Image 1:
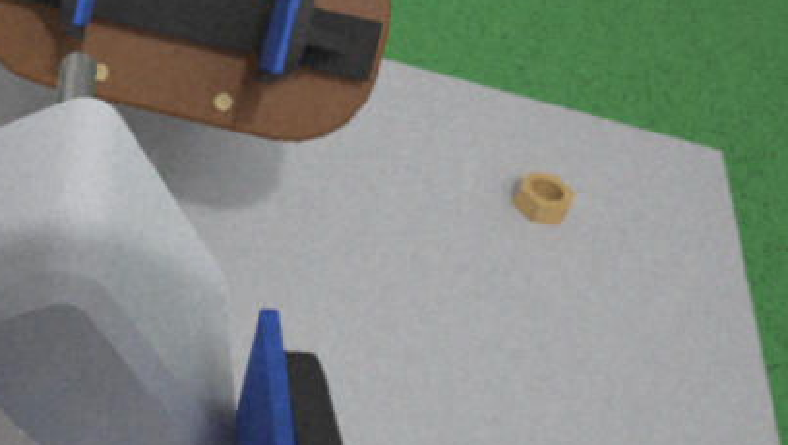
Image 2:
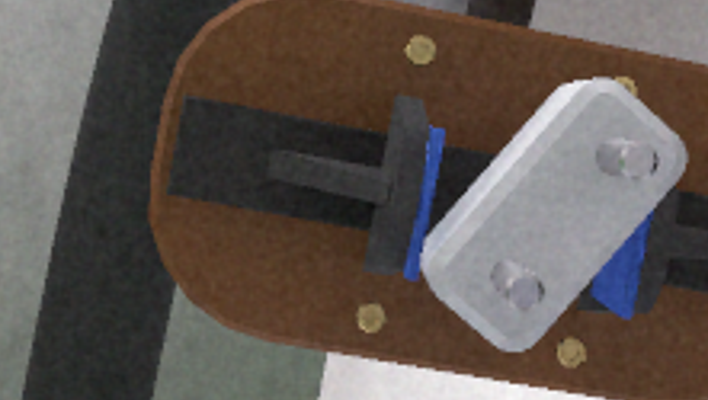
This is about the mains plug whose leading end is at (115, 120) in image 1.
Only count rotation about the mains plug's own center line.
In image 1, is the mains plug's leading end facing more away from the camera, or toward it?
away
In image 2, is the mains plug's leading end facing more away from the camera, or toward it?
toward
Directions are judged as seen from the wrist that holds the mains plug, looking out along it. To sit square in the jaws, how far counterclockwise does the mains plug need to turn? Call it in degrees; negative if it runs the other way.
-31
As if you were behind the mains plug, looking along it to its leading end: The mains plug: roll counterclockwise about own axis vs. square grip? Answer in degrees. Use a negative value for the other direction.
+31
